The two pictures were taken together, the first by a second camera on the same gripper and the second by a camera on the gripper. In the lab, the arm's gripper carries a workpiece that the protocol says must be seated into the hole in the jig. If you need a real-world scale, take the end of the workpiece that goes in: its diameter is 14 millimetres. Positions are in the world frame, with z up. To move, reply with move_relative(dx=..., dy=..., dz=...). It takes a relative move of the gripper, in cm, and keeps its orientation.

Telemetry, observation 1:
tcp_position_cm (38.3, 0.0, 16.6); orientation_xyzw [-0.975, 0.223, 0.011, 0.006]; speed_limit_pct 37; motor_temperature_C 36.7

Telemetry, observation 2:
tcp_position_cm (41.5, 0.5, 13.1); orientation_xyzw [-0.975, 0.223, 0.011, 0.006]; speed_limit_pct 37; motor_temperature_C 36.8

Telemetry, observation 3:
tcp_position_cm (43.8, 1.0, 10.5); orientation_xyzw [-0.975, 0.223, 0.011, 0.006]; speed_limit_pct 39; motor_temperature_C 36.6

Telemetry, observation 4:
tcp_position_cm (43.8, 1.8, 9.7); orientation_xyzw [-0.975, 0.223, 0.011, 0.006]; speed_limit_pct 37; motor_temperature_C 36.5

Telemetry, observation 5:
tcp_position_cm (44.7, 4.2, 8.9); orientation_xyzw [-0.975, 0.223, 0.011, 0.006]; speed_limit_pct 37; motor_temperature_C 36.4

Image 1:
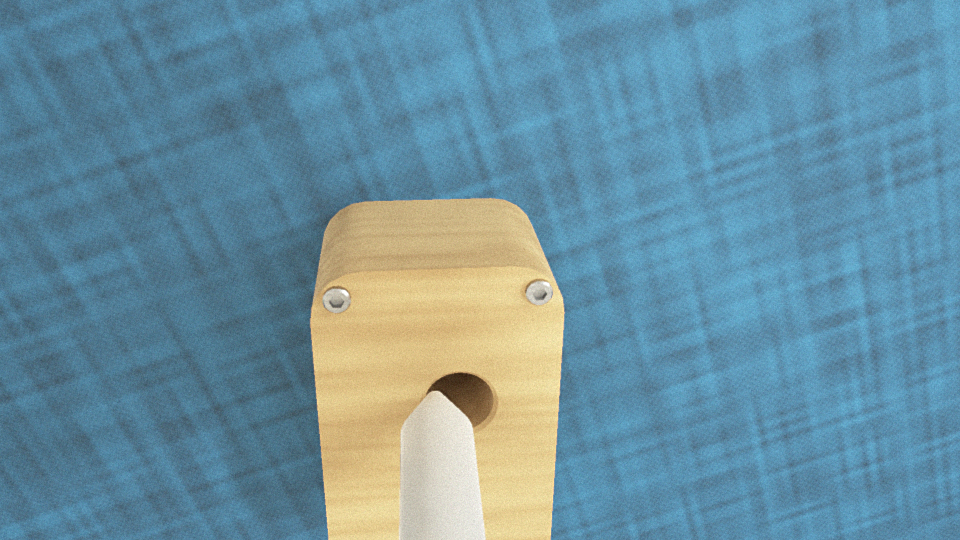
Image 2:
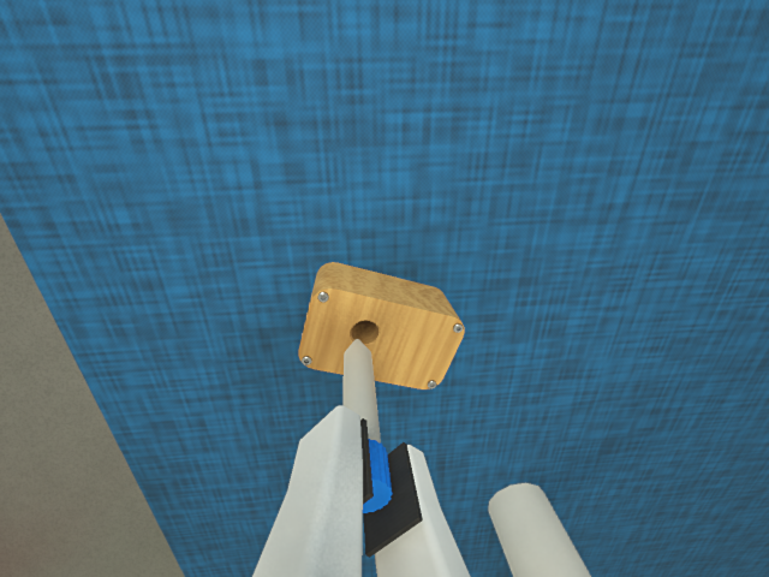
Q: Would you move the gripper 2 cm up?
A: move_relative(dx=0.0, dy=0.0, dz=2.0)
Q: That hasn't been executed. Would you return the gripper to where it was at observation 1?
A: move_relative(dx=-6.4, dy=-4.2, dz=7.7)
